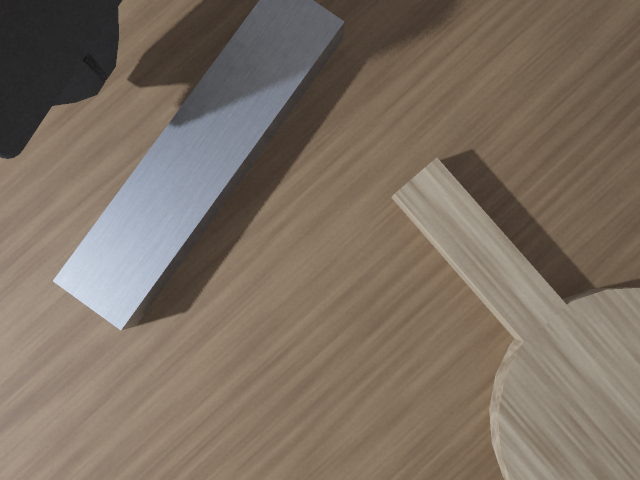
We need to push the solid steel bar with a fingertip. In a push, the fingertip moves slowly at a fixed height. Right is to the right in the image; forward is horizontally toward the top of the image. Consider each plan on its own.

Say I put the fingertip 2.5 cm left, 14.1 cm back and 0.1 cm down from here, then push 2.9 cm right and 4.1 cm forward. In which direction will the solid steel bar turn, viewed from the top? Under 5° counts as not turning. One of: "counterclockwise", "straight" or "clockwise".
straight

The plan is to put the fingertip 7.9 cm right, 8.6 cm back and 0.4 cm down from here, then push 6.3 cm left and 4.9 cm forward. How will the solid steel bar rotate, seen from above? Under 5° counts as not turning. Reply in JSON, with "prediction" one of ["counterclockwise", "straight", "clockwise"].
{"prediction": "clockwise"}

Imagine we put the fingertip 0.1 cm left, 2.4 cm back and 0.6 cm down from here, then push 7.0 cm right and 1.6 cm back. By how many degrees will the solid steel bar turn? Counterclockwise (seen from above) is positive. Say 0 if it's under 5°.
0

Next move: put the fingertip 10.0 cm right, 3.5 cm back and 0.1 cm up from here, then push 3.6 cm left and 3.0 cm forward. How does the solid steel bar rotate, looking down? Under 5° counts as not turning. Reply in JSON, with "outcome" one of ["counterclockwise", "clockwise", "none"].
{"outcome": "counterclockwise"}

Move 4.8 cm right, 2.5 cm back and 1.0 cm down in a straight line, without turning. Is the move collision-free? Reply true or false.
false

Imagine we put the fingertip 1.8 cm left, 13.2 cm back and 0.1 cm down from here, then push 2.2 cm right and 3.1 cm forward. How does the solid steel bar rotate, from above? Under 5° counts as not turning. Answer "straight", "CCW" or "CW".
straight

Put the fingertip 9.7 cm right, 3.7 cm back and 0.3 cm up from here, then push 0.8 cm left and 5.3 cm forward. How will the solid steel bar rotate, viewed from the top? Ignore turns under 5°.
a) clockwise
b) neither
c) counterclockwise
c

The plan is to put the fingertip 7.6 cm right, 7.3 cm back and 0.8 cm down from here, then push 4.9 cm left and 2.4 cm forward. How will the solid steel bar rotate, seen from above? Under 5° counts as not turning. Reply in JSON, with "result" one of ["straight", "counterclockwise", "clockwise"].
{"result": "clockwise"}

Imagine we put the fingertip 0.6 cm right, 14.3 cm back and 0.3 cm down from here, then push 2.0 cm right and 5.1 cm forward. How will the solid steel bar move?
It slides along with almost no turn.

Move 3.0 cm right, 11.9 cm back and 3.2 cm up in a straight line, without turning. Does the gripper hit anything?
No

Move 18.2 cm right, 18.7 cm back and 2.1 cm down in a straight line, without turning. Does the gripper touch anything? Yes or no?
Yes
